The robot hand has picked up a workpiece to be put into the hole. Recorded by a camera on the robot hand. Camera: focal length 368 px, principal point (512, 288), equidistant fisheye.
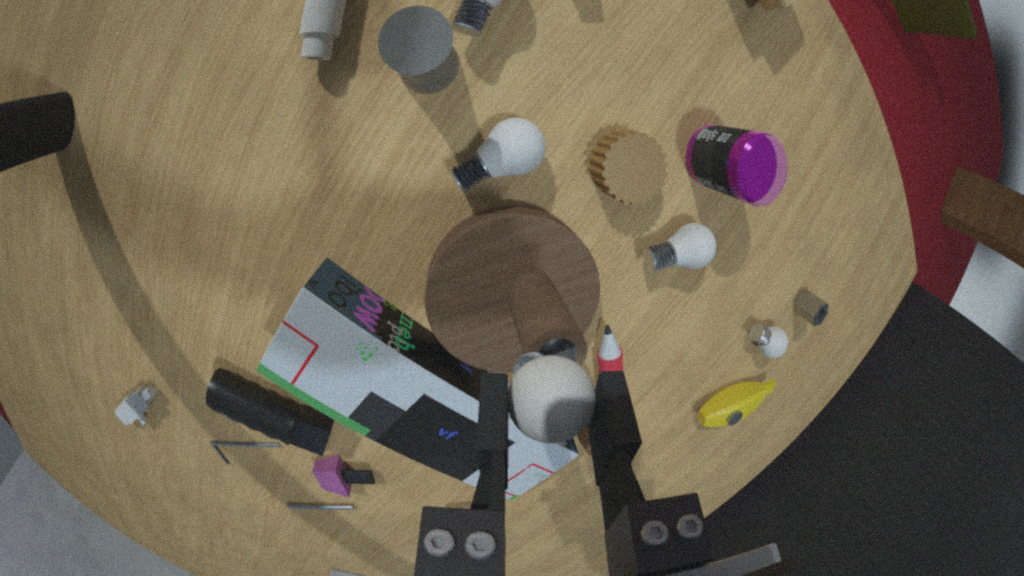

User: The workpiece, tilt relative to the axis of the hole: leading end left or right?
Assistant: Left
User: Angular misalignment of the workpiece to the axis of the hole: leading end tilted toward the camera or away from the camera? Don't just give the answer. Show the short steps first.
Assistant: Leading end at (531, 369)
30 mm back along its center line: (551, 399)
If it were straight, that would be at (550, 430)
The difference has a component of 23.3 px toward the camera
At about 2.23 px/mm, that's 23.3 / 2.23 = 10.4 mm
Its rear end leans asin(10.4 / 30) = 20° that way, so its leading end points away from the camera
Final answer: Away
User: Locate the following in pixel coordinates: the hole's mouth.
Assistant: (557, 355)
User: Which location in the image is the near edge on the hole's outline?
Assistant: (552, 340)
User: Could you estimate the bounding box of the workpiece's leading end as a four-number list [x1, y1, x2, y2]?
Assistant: [513, 351, 549, 386]
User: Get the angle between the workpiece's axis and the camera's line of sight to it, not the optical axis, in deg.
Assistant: 20°
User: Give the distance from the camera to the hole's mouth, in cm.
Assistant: 13.6 cm
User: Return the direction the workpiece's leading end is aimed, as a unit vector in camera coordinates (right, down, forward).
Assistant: [-0.13, -0.08, 0.99]
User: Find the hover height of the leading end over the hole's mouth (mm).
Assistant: 2.5 mm
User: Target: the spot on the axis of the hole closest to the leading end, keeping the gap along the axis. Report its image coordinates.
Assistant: (558, 359)
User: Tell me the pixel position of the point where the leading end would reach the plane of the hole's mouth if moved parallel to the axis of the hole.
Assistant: (530, 365)
